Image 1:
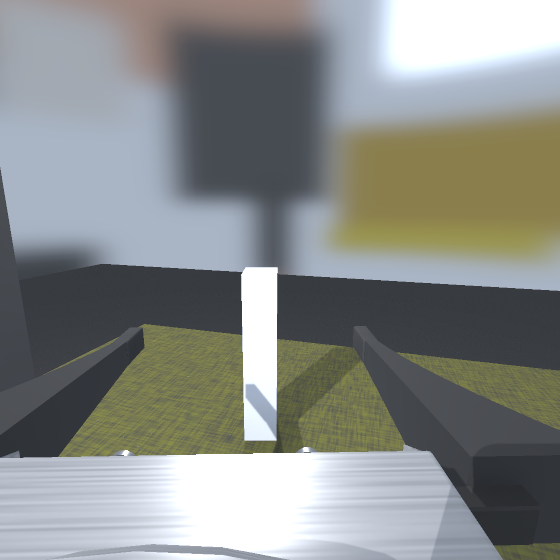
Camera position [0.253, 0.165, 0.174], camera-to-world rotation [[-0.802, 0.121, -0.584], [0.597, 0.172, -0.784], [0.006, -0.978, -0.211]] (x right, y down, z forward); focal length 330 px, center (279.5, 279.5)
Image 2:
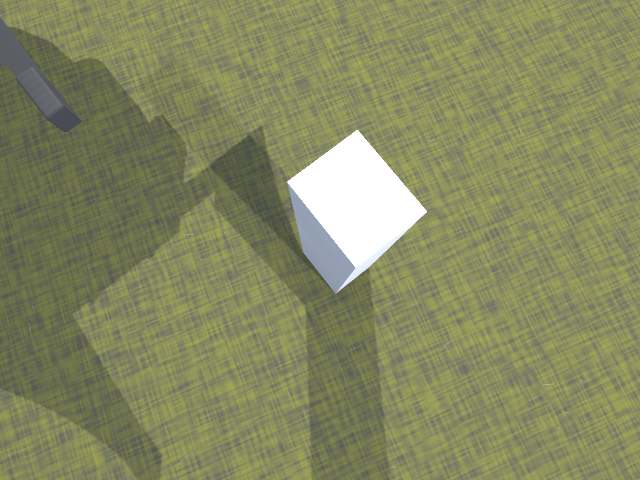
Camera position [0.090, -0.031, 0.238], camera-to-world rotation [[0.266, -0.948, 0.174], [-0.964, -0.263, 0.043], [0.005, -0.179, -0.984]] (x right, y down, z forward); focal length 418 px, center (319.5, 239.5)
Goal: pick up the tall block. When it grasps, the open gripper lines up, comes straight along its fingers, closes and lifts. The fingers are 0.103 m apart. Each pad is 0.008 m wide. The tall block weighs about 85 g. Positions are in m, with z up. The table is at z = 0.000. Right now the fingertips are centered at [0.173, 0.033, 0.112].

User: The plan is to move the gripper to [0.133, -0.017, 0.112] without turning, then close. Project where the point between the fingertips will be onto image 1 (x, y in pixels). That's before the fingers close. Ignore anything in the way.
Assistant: [261, 300]

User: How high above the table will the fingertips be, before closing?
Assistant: 0.112 m

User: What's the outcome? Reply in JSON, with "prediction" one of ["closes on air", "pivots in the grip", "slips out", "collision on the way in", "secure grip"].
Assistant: {"prediction": "closes on air"}

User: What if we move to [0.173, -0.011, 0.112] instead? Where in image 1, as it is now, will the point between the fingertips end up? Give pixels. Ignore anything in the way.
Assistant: [210, 314]

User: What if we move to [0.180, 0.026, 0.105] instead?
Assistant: [231, 347]

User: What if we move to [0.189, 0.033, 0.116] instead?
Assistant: [220, 334]

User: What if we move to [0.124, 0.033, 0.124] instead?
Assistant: [323, 297]

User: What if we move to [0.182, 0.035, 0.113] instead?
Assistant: [236, 338]

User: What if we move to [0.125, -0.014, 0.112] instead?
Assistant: [274, 300]

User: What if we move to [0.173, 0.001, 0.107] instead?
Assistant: [219, 327]

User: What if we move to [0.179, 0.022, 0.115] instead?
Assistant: [227, 326]
